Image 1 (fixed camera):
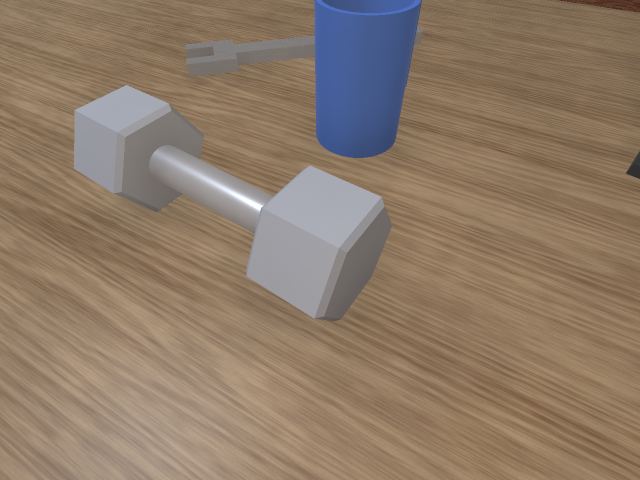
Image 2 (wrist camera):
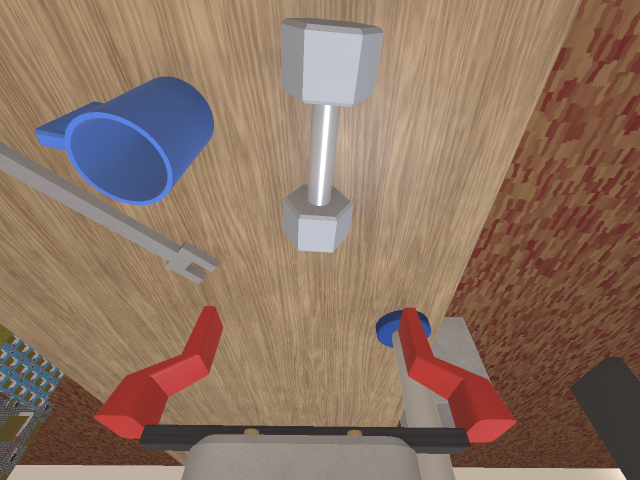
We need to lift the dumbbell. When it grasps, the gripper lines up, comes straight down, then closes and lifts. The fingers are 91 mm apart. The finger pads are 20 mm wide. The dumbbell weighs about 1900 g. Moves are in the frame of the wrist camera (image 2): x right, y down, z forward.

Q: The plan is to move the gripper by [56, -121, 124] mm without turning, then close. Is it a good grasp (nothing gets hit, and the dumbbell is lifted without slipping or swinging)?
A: No

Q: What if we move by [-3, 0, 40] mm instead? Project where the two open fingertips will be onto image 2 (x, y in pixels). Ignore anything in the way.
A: [236, 300] and [378, 302]

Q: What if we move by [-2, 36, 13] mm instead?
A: [225, 377] and [390, 379]

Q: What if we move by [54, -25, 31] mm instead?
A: [325, 263] and [474, 264]

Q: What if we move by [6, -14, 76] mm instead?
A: [262, 272] and [380, 273]

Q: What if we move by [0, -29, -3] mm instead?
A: [217, 260] and [402, 261]

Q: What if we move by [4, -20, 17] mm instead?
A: [237, 274] and [399, 275]

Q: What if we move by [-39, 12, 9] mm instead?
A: [151, 335] and [321, 337]
